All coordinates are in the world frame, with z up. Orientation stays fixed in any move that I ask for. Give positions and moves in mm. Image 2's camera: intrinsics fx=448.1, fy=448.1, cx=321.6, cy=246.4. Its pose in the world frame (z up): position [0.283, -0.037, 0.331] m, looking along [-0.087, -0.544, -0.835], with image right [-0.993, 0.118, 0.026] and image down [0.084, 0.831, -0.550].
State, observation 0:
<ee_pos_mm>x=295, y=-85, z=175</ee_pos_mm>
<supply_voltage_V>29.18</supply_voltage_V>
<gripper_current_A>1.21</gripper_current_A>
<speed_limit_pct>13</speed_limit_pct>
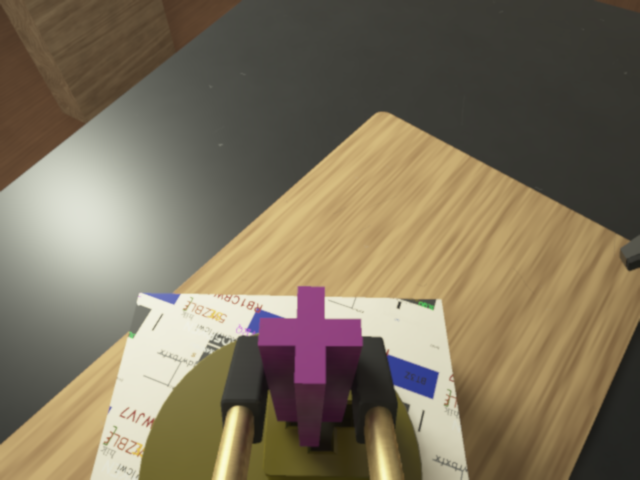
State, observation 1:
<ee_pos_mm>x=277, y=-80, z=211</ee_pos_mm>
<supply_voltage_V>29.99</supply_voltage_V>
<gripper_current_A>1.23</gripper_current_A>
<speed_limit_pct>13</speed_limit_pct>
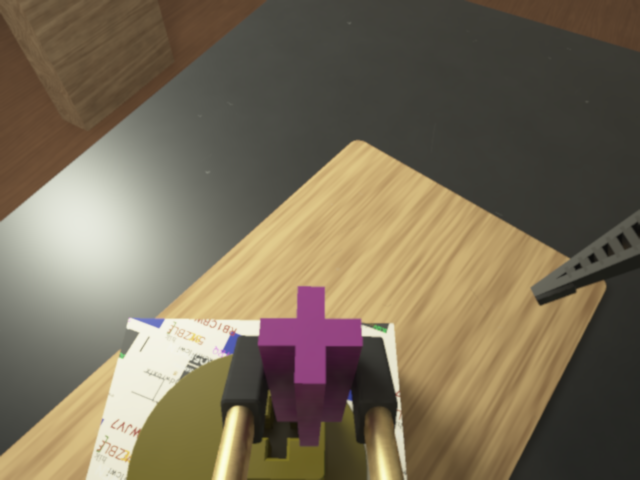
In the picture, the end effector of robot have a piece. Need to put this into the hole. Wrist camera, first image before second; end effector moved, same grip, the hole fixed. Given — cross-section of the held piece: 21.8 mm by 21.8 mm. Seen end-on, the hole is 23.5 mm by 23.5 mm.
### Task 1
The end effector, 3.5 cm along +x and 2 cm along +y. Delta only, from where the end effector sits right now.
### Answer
x=35, y=20, z=0
